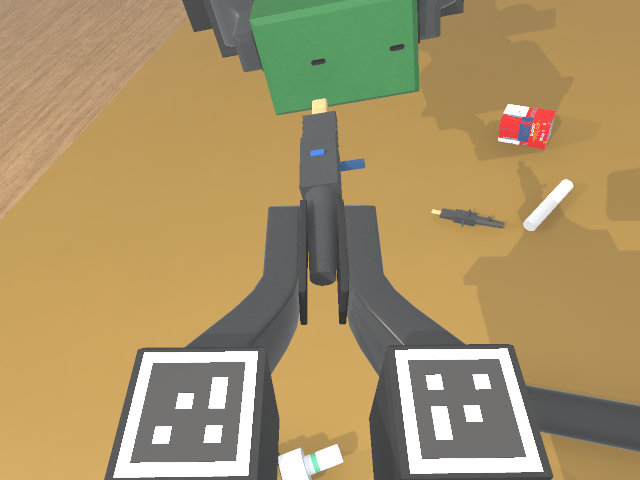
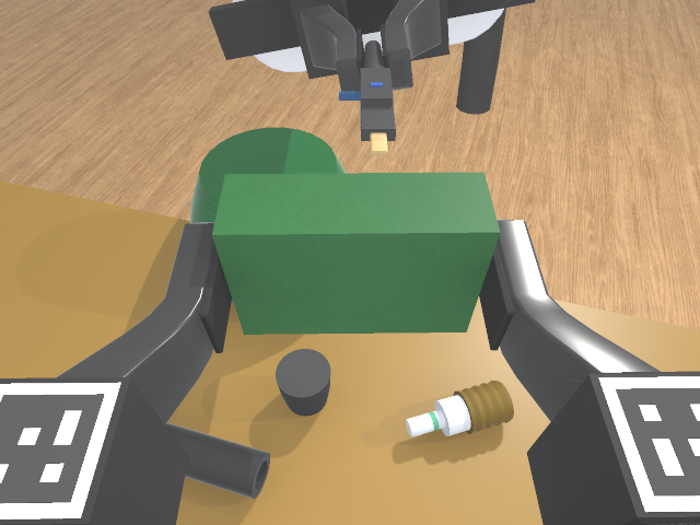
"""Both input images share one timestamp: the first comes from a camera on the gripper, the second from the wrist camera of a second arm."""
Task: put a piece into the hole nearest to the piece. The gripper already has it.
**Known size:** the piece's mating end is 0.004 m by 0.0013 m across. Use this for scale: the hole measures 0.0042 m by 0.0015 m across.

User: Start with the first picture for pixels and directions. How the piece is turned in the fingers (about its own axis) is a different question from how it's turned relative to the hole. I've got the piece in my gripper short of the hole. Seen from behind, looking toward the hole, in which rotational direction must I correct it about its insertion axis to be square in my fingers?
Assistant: Clockwise
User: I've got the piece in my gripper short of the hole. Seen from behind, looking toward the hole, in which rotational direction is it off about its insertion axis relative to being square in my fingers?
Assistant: Counter-clockwise
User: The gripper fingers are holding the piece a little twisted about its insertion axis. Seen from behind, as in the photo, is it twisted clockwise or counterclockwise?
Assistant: Counterclockwise
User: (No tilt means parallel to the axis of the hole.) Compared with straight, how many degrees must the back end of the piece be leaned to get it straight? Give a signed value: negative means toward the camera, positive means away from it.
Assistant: -4°
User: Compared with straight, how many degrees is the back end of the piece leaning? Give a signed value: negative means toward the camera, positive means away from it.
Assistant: +4°
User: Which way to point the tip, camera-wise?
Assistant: Away from the camera.
